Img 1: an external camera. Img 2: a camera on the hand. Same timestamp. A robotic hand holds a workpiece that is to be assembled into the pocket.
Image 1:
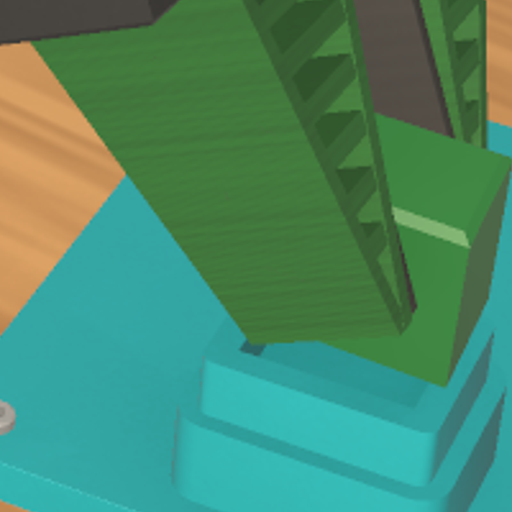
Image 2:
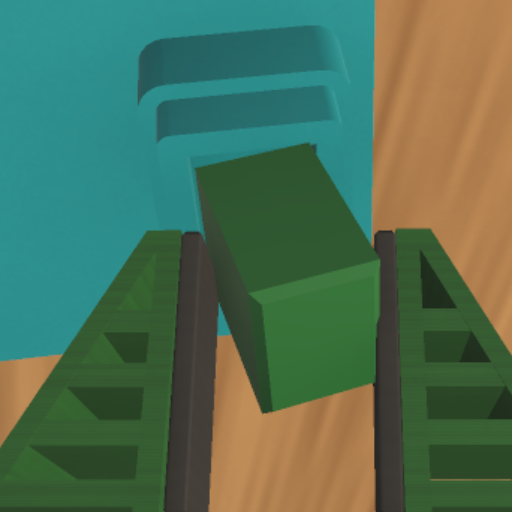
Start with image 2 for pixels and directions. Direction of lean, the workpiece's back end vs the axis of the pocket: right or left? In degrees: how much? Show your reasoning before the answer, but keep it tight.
Leading end at (256, 210)
20 mm back along its center line: (315, 332)
If it were straight, that would be at (274, 348)
The difference has a component of 42.5 px right
At about 10.56 px/mm, that's 42.5 / 10.56 = 4.0 mm
Its back end leans asin(4.0 / 20) = 12° that way, so its leading end points left
So: 12 deg right

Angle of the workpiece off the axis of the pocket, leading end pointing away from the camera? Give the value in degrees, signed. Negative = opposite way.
3

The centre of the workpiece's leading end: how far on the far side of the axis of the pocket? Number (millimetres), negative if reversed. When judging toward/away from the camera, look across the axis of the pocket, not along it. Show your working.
Image 2: leading end at (256, 210), pocket at (257, 212)
Image 1: leading end at (386, 320), pocket at (350, 339)
Let g be the gap along the axis, d the offset away from image 2's camera, and s the offset to the right in image 2
s ≈ -0.1 mm
In image 2 it looks -0.2 mm out along the axis: 0.66 g + 0.75 d = -0.2
In image 1 it looks 3.2 mm across the axis (right is positive): -0.97 d - 0.23 s = 3.2
Solving: g = 3.4 mm, d = -3.3 mm
So: -3.3
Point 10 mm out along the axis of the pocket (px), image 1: (360, 258)
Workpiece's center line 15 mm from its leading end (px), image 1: (401, 217)
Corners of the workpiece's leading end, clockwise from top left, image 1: (336, 258), (475, 308), (438, 384), (297, 332)
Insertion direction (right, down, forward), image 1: [0.01, 0.86, 0.51]
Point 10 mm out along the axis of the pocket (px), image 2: (265, 273)
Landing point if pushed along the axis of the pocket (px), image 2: (253, 190)
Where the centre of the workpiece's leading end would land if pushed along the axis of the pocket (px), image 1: (382, 348)
